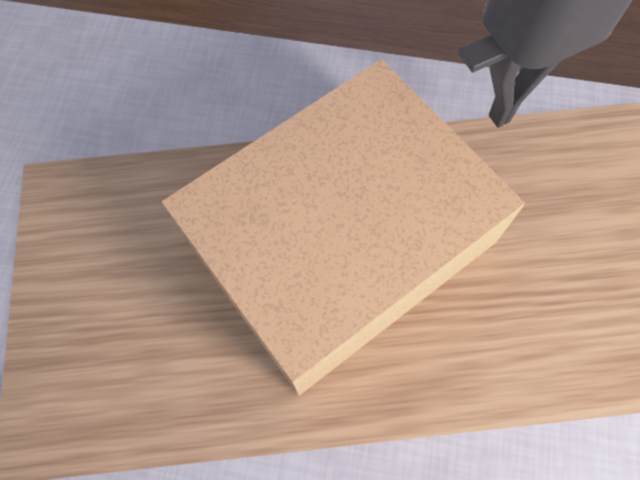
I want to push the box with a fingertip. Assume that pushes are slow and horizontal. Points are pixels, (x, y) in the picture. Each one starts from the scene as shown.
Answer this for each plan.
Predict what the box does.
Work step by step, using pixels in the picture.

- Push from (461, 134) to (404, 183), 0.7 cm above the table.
Center of mass: (341, 223)
The line of the push goes through the center of mass.
That leaves almost no lever to turn it.
Answer: It slides along with almost no turn.

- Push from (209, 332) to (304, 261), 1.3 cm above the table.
Center of mass: (341, 223)
Looking along the push, its line passes 0.1 cm left of the center of mass.
That leaves almost no lever to turn it.
Answer: It slides along with almost no turn.
